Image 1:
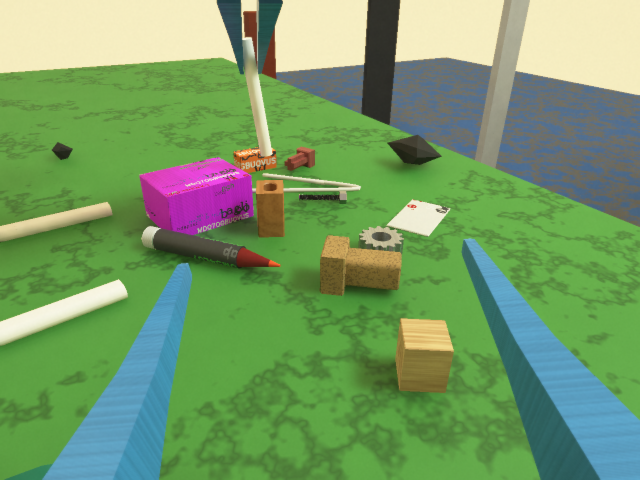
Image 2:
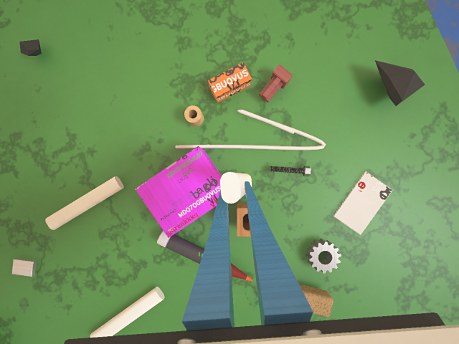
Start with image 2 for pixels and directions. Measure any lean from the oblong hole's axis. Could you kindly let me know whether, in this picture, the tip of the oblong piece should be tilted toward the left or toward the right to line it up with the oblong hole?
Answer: The tip should be tilted toward the left.

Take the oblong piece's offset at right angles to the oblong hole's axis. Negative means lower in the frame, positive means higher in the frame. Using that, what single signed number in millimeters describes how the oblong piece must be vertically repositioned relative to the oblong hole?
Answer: -35.4 mm

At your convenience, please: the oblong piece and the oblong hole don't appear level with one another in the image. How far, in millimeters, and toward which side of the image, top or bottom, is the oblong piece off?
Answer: Toward the top, 35.4 mm

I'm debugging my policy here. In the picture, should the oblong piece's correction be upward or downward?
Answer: Downward

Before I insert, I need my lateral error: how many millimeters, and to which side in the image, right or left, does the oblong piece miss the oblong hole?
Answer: 2.6 mm, left
